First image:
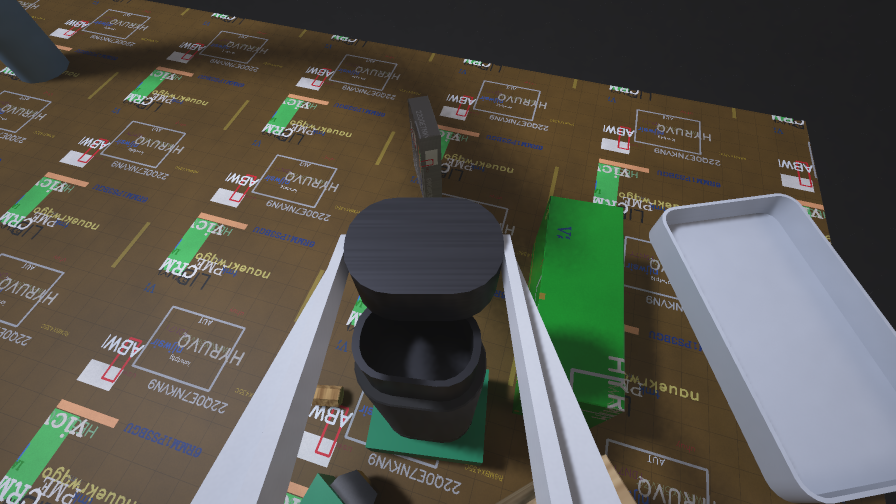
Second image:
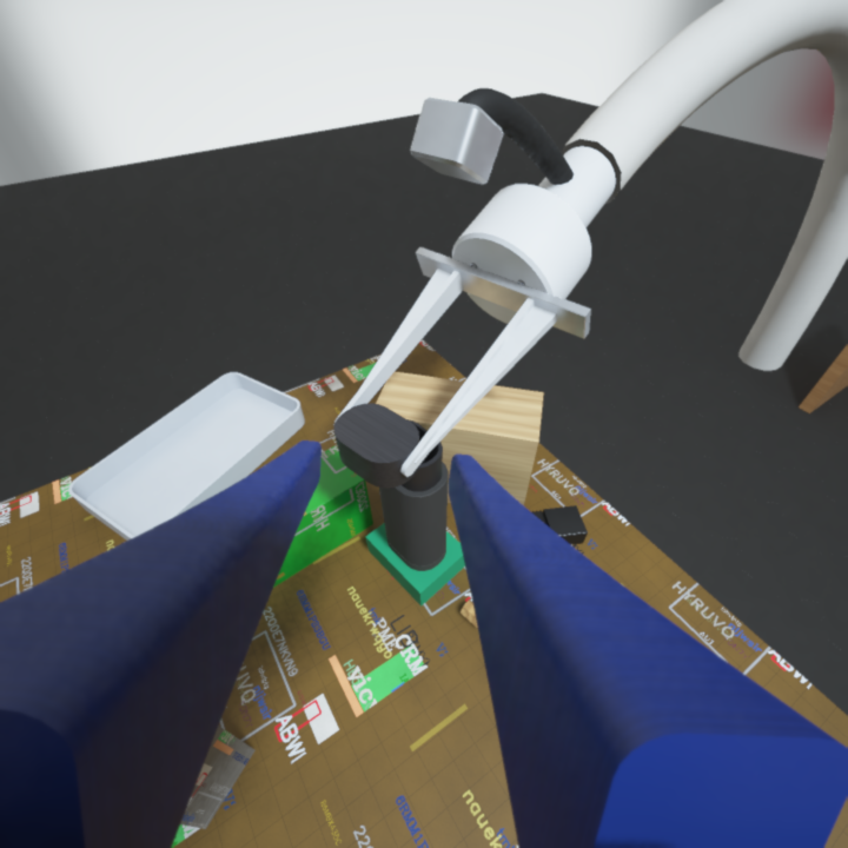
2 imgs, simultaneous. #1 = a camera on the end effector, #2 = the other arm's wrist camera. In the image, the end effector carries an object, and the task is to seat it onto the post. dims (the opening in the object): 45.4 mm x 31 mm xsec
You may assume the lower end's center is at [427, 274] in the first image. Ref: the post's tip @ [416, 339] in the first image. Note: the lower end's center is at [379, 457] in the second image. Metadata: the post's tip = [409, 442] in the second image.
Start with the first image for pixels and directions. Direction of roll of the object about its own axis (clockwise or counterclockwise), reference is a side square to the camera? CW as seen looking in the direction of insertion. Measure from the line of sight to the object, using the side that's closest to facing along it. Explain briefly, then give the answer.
Across its lower end, its midline runs from [357, 274] to [496, 274]
Square to the camera, that would run from [356, 281] to [495, 267]
So it's rolled about 6° clockwise
So: clockwise
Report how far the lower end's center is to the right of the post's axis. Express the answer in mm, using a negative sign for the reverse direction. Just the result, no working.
6.6
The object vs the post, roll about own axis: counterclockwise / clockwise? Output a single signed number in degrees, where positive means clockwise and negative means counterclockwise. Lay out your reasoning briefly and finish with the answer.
Across its lower end, its midline runs from [357, 274] to [496, 274]
Matched to the post, that would run from [358, 267] to [496, 281]
So it's rolled about 7° counterclockwise
So: -7
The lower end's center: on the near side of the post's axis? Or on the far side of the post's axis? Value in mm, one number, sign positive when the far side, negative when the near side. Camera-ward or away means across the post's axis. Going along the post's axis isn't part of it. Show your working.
The first image: lower end at [427, 274], post at [416, 339]
The second image: lower end at [379, 457], post at [409, 442]
Let g be the gap along the axis, d the offset away from the first image's camera, and s the offset to the right in the first image
s ≈ 6.6 mm
In the first image it looks 21.5 mm out along the axis: 0.33 g + 0.94 d - 0.07 s = 21.5
In the second image it looks -7.4 mm out along the axis: 0.68 g - 0.6 d + 0.43 s = -7.4
Solving: g = 4.2 mm, d = 21.9 mm
So: 21.9
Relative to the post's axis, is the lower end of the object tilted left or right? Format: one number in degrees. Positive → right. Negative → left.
0
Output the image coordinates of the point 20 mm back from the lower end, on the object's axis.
[424, 245]
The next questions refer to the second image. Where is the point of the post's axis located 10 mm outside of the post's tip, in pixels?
[409, 430]
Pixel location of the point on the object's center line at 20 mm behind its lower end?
[376, 433]
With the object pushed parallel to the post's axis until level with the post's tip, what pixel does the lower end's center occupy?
[380, 461]
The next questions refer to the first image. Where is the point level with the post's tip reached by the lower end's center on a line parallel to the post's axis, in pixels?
[427, 279]
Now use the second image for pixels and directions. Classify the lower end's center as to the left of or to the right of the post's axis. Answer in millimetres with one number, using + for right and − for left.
-18.8
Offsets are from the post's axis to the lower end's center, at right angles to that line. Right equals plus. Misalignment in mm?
-18.8 mm
